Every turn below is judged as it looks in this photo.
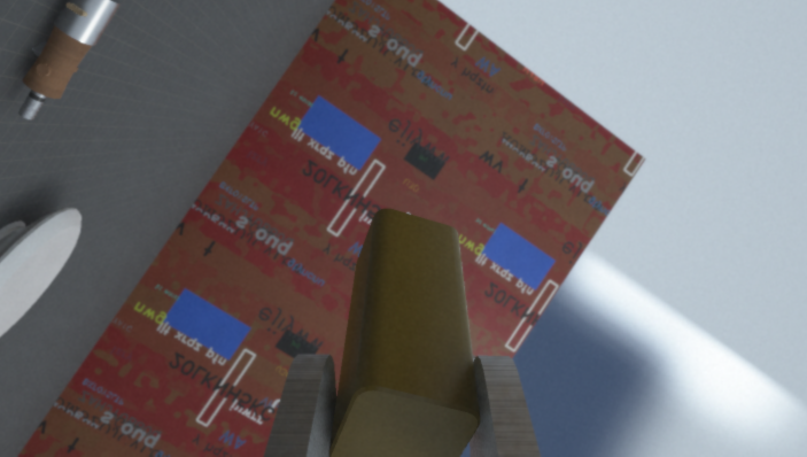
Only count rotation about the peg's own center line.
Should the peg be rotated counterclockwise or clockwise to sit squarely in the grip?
counterclockwise

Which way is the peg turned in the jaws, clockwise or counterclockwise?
clockwise
